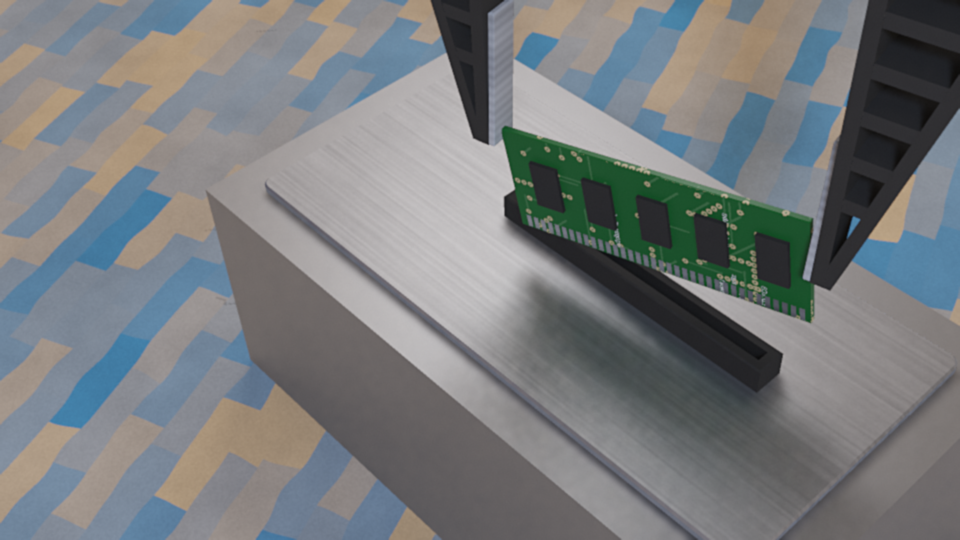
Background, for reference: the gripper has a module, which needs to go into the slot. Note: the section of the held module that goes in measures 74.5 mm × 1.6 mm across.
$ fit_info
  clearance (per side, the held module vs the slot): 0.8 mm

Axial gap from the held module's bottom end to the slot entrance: 6.0 mm
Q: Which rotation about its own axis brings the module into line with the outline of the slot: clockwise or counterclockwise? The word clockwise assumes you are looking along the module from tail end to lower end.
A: Clockwise
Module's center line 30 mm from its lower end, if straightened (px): [667, 167]
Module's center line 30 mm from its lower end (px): [645, 171]
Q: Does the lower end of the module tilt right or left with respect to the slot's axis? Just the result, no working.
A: Right
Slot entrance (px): [633, 268]
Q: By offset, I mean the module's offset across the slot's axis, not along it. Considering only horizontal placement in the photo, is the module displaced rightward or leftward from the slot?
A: It's displaced rightward.
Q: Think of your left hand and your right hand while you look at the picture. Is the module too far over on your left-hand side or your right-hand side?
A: It's too far over on the right-hand side.
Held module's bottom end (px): [659, 268]
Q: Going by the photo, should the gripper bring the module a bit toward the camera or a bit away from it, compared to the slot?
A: A bit away from the camera, 5.4 mm.
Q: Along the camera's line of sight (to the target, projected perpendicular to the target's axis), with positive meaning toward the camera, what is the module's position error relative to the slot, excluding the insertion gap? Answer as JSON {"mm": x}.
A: {"mm": 5.4}
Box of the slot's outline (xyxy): [517, 189, 767, 359]
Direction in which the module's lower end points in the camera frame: [0.19, 0.68, 0.70]
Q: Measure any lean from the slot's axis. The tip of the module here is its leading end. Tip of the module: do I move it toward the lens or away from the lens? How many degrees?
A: Toward the lens, 2°
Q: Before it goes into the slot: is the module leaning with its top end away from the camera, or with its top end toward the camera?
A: toward
